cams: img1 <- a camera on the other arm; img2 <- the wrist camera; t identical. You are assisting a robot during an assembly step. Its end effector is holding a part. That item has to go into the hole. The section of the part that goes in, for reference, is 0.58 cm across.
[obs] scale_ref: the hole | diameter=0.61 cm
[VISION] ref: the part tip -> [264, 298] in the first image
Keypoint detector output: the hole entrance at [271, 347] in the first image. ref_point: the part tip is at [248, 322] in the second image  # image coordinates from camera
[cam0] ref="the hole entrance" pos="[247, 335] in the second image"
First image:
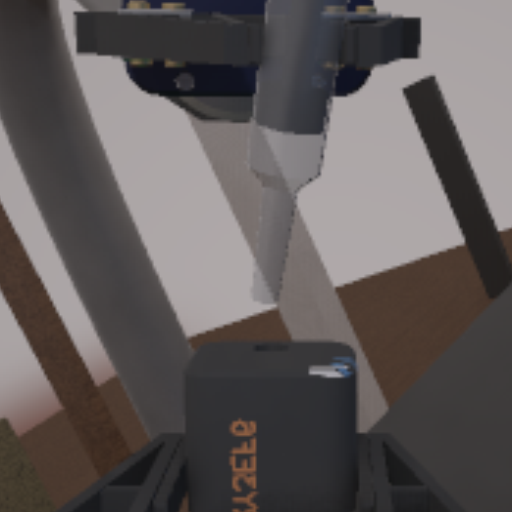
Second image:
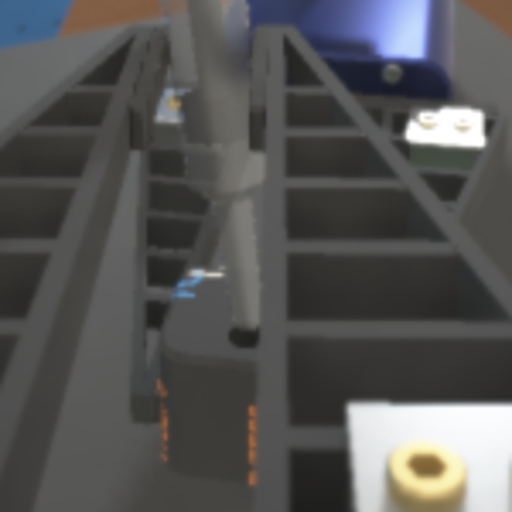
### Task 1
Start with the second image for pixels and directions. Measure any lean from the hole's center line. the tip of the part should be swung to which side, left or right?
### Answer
left
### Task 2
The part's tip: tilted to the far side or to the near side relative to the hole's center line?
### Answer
near side
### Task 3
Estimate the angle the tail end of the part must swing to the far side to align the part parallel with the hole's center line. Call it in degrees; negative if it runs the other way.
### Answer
-13
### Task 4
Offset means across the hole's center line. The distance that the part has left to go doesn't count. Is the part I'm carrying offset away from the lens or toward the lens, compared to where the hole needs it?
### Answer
It's offset toward the lens.
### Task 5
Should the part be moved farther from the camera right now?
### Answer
Yes
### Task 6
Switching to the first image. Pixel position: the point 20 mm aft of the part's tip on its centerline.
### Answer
[281, 185]
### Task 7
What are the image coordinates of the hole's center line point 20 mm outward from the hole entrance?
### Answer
[269, 228]
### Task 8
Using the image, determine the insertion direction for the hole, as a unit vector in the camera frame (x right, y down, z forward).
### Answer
[0.00, 0.97, 0.23]
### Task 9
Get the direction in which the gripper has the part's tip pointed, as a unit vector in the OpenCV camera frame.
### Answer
[-0.16, 0.90, 0.41]
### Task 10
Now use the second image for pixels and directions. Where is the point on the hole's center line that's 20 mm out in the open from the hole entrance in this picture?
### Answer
[246, 228]
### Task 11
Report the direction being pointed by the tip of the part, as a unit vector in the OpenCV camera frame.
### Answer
[0.13, 0.98, 0.15]
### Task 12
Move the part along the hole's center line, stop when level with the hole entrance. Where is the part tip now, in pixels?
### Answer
[249, 361]
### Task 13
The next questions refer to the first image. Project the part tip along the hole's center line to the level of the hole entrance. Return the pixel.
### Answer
[265, 340]
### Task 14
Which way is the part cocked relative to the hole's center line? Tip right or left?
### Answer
left
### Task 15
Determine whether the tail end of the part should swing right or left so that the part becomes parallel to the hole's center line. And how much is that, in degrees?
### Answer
9° left
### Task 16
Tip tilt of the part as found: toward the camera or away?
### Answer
As found, the tip is tilted 12° away from the camera.
